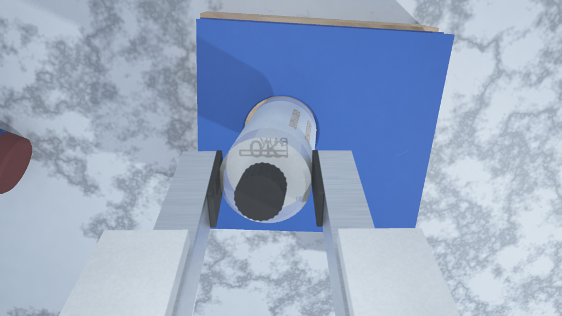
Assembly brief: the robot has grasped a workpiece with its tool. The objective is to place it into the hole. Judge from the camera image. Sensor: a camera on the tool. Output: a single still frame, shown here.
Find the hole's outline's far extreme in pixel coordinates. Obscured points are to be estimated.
(285, 166)
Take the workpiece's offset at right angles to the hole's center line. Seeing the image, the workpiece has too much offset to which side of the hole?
The right
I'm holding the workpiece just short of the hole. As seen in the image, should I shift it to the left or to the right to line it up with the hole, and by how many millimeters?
To the left, 2 mm
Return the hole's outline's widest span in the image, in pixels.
74
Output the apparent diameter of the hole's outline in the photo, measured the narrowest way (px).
70
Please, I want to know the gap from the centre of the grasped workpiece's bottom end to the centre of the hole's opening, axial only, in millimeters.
13
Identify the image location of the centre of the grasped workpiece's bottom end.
(283, 128)
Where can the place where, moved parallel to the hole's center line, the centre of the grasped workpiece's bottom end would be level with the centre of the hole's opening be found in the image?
(282, 121)
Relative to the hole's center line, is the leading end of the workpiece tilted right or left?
Right
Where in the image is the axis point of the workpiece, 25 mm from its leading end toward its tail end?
(277, 144)
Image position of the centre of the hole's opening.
(280, 132)
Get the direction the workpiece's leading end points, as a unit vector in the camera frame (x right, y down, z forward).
[0.11, -0.35, 0.93]
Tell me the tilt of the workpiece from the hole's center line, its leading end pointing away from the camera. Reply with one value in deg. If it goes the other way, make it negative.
2
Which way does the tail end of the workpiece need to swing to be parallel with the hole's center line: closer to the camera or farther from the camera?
Farther
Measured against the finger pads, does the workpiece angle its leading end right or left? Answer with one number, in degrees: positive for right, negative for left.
7
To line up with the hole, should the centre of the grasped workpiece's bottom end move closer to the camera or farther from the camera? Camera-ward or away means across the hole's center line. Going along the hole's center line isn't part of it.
Farther
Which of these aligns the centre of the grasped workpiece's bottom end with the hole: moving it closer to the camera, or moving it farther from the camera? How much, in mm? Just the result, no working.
6 mm farther
